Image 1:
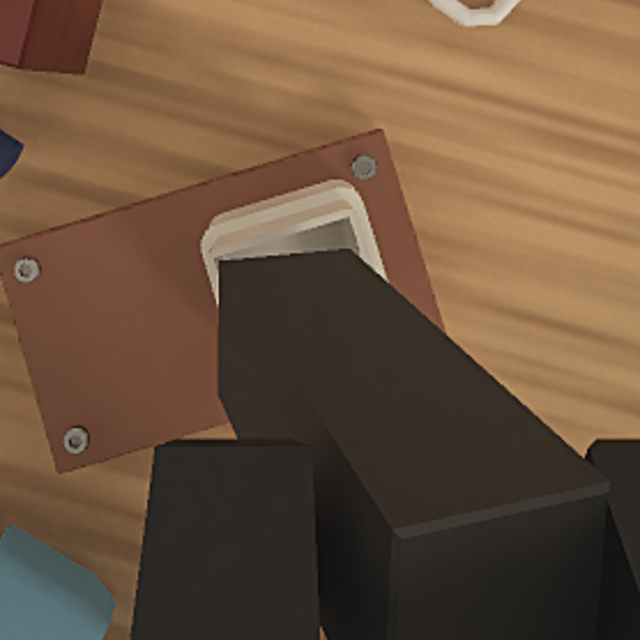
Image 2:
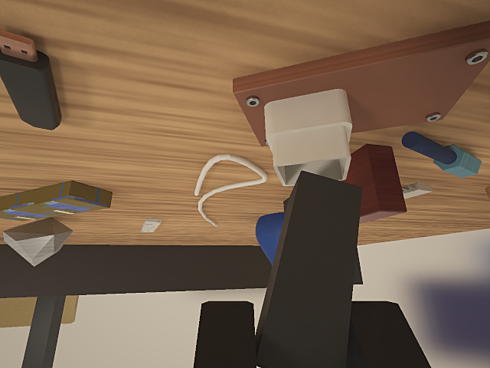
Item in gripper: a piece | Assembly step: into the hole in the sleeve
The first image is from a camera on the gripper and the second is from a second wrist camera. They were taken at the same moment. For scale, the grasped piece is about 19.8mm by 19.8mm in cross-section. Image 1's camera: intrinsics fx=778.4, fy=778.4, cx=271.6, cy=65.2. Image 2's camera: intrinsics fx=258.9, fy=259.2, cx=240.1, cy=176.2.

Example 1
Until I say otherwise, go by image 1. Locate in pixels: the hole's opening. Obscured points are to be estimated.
(302, 306)

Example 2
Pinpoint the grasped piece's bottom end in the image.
(283, 317)

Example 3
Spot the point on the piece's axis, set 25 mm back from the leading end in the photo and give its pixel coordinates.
(352, 413)

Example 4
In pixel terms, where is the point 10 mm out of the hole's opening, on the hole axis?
(303, 325)

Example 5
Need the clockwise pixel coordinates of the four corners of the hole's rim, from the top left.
(213, 258), (349, 216), (392, 354), (254, 396)

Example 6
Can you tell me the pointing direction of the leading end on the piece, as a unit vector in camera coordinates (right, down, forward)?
[-0.30, -0.14, 0.94]

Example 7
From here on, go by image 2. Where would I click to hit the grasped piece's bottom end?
(322, 191)

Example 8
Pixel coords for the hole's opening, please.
(312, 173)

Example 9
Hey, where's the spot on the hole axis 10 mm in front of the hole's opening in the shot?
(315, 200)

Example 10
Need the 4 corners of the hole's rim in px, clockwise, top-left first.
(277, 166), (346, 158), (342, 179), (285, 185)

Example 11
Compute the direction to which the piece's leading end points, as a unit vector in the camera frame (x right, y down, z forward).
[0.30, -0.83, 0.47]

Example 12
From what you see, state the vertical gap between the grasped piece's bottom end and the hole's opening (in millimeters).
6.7

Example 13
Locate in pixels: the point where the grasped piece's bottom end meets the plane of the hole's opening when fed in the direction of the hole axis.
(320, 173)

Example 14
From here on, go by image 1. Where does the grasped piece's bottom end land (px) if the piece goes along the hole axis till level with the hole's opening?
(283, 305)

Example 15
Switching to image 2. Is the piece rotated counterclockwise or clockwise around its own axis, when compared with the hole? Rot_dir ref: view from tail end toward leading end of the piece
clockwise

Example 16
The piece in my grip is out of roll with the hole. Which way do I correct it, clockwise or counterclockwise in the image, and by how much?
Counterclockwise, by 17°.

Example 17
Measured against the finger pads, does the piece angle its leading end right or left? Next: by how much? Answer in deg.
18 degrees right

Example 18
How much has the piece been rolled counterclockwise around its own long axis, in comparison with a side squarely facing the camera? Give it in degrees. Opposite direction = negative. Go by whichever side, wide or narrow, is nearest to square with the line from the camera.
-12

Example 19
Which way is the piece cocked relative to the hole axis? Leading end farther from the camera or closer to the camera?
farther

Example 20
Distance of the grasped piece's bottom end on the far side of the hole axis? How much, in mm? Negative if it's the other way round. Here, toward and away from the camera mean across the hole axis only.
1.0

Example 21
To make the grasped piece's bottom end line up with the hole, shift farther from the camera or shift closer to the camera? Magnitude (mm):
1.0 mm closer

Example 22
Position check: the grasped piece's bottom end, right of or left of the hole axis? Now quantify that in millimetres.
2.7 mm right

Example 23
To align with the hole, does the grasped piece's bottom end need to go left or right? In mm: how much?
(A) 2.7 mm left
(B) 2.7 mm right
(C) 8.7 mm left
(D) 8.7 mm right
A

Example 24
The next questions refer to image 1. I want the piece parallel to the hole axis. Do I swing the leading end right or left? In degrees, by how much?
18 degrees right
